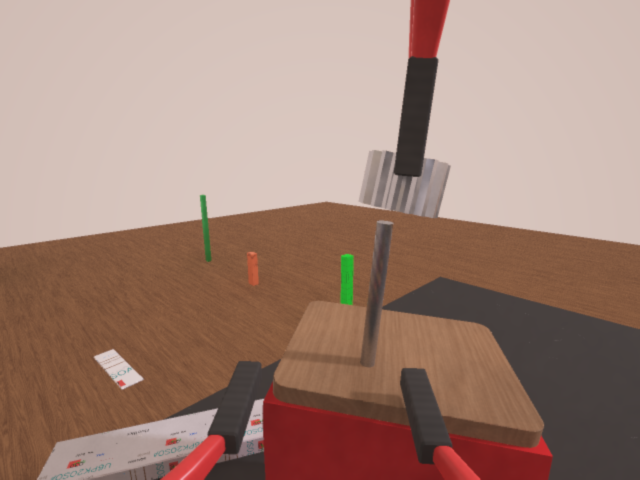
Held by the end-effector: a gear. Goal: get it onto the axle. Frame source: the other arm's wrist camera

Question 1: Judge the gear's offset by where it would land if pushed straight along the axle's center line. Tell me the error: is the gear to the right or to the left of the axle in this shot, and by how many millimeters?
To the right, 3.3 millimeters
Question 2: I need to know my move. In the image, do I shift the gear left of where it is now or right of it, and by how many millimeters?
Left of it, 3.3 mm
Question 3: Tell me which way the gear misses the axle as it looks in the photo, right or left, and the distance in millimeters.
Right, 3.3 millimeters
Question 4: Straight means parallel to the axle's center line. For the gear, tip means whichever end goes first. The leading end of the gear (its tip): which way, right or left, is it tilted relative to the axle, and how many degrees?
Left, 6°
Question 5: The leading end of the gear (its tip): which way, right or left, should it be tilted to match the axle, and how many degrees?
Right, 6°
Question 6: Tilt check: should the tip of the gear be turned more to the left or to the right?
right
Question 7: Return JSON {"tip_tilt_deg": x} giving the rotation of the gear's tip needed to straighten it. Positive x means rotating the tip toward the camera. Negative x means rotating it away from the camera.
{"tip_tilt_deg": -6}
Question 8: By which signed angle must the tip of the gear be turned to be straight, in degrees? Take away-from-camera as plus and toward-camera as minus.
+6°
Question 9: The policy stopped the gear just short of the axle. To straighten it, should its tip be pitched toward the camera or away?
Its tip should be pitched away from the camera.
